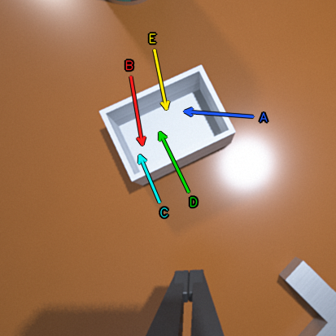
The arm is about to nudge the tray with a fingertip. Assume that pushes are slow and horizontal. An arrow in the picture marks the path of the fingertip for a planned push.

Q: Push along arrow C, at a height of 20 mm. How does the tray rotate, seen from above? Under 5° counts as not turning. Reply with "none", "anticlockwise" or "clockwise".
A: clockwise

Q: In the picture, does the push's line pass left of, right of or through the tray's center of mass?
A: Left of it

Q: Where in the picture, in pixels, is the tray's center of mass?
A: [171, 129]

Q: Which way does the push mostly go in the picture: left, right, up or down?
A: up
